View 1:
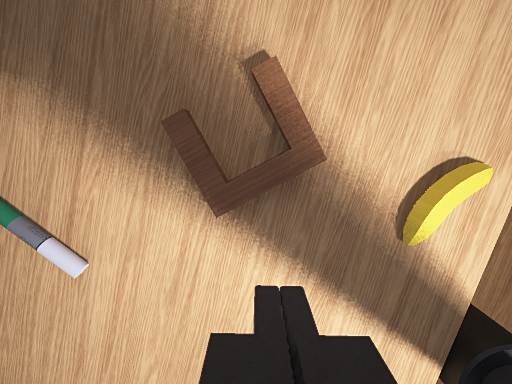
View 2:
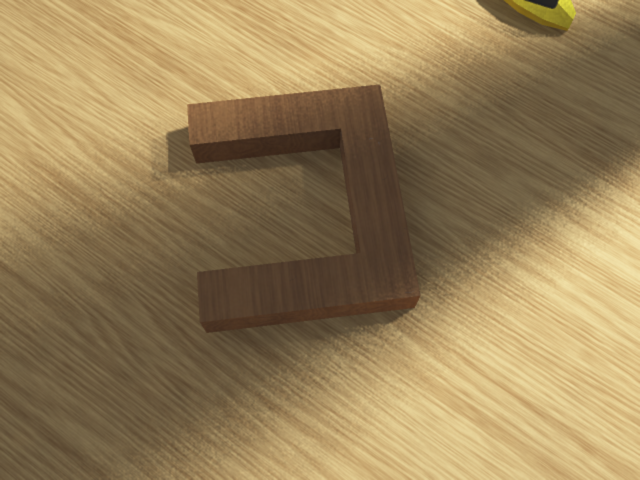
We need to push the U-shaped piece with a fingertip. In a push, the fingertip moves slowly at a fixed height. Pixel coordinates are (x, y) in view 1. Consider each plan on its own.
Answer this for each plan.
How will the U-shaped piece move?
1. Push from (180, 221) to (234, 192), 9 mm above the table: It slides, and turns counterclockwise by about 10° (seen from above).
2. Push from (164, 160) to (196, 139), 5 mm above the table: It slides, and turns clockwise by about 10° (seen from above).
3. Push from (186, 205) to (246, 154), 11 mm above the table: It slides along with almost no turn.
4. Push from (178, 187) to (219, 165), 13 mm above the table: It slides along with almost no turn.
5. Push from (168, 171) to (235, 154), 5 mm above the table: It slides along with almost no turn.
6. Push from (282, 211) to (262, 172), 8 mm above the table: It slides along with almost no turn.
